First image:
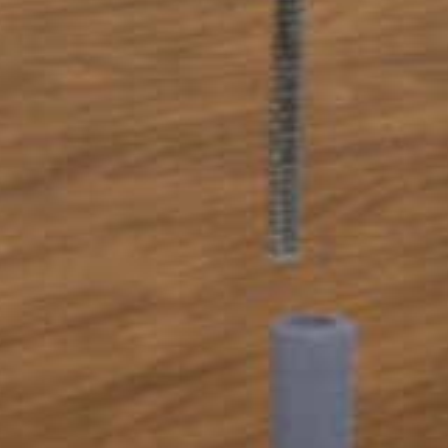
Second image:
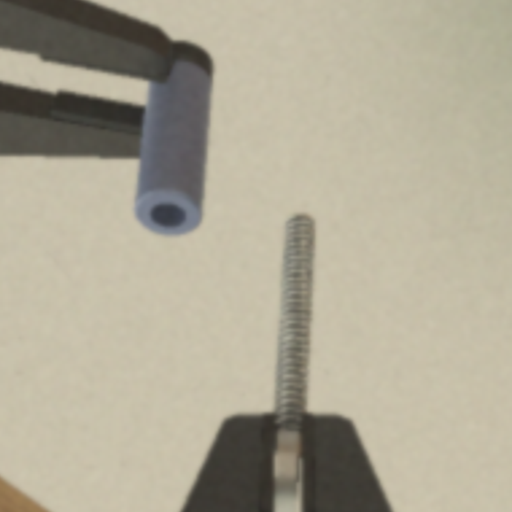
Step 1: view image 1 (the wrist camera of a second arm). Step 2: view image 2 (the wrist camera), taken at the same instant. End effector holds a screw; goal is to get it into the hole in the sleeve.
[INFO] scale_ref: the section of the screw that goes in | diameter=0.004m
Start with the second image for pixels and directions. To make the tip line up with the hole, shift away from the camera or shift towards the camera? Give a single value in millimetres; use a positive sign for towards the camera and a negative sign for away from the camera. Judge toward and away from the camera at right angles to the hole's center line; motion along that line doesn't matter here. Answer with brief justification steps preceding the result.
The second image: tip at [300, 221], hole at [168, 215]
The first image: tip at [282, 257], hole at [311, 321]
Let g be the gap along the axis, d the offset away from the second image's camera, and s the offset to the right in the second image
s ≈ 16.5 mm
In the second image it looks -1.2 mm out along the axis: 0.75 g + 0.66 d - 0.05 s = -1.2
In the first image it looks -3.3 mm across the axis (right is positive): 1.0 d + 0.04 s = -3.3
Solving: g = 3.0 mm, d = -4.0 mm
So: -4.0

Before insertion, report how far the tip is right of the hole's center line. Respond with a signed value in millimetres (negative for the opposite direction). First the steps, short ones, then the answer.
Tip at [300, 221], hole at [168, 215]
Gap along the axis ≈ 2.9 mm
Pushed straight in, it lands at [300, 204]
Its miss has a component of 131.7 px right
Scale that way ≈ 7.99 px/mm
Offset = 131.7 / 7.99 = 16.5 mm
So: 16.5

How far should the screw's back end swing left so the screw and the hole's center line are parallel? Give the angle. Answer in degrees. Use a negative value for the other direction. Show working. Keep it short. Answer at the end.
Tip at [300, 221]
30 mm back along its center line: [289, 430]
If it were straight, that would be at [296, 427]
The difference has a component of 6.8 px left
At about 8.99 px/mm, that's 6.8 / 8.99 = 0.8 mm
Its back end leans asin(0.8 / 30) = 2° that way, so its tip points right
So: -2

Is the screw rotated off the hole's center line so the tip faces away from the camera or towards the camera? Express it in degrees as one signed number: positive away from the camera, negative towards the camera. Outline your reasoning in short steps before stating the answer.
If it were straight, the screw would be seen about 49° from end-on
It's seen about 50° from end-on
Its back end leans 50 - 49 = 1° away from the camera, so its tip points towards the camera
So: -1
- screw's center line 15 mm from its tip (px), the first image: [285, 118]
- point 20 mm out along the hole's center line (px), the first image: [313, 114]
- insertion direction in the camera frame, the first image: [-0.02, 0.92, 0.39]
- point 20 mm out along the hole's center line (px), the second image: [155, 344]
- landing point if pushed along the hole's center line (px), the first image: [282, 283]

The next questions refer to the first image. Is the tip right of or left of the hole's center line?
left
